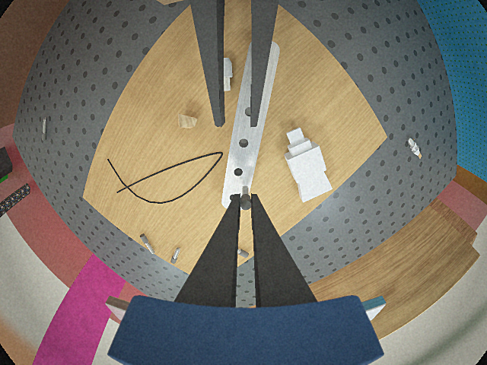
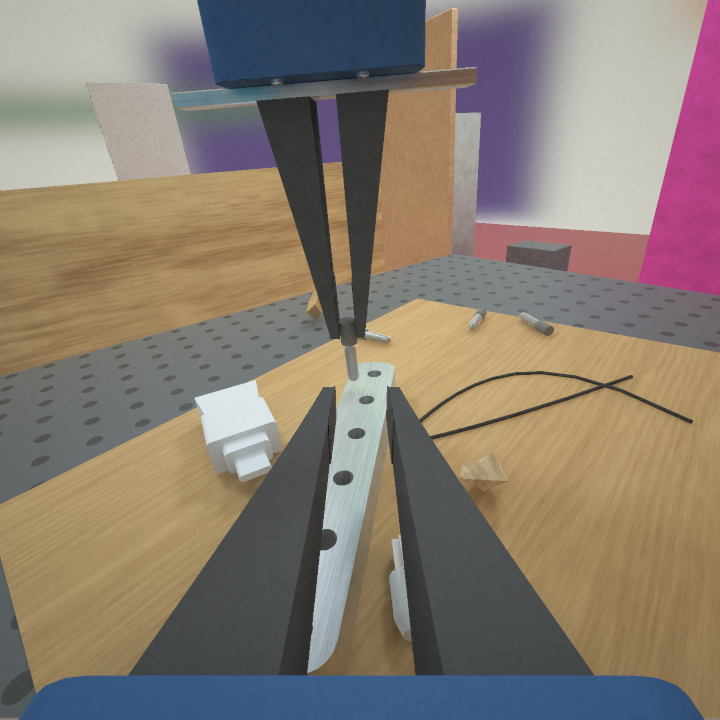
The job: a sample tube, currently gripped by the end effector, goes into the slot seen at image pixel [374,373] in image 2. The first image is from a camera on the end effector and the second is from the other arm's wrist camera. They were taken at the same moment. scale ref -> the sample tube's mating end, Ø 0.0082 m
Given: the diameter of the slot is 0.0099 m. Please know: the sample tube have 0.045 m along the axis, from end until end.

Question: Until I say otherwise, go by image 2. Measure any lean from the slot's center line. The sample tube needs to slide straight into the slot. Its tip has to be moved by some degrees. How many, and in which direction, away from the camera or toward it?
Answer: 6 degrees, toward the camera.
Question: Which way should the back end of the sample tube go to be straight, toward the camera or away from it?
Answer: Away from the camera, by 6°.
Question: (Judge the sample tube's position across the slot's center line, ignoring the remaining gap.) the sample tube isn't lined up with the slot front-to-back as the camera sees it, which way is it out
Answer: forward, toward the camera
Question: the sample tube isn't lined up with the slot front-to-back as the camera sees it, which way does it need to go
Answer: back, away from the camera
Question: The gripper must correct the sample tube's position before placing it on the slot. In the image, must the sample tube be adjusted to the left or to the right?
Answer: To the right
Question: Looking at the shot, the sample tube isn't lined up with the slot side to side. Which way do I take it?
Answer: Right
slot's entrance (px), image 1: (233, 197)
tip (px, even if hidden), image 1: (245, 187)
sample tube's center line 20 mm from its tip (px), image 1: (245, 194)
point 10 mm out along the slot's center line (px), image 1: (233, 202)
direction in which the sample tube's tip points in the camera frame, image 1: [-0.01, -0.33, 0.94]
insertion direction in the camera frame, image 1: [-0.01, -0.43, 0.90]
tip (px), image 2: (353, 380)
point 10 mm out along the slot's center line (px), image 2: (373, 361)
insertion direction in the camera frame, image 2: [0.08, 0.89, 0.45]
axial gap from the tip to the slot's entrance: 4.9 mm
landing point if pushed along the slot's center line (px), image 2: (354, 387)
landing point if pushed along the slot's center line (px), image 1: (245, 185)
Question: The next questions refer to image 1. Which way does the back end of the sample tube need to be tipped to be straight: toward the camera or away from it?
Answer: The back end needs to be tipped away from the camera.
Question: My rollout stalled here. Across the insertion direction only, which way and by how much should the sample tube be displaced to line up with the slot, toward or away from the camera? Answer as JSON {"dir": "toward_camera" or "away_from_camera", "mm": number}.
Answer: {"dir": "away_from_camera", "mm": 17.3}
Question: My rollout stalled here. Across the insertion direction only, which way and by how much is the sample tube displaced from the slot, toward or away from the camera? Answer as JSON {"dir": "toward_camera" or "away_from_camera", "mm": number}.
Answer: {"dir": "toward_camera", "mm": 17.3}
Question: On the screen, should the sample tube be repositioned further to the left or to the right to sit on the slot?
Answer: It should be repositioned further to the left.
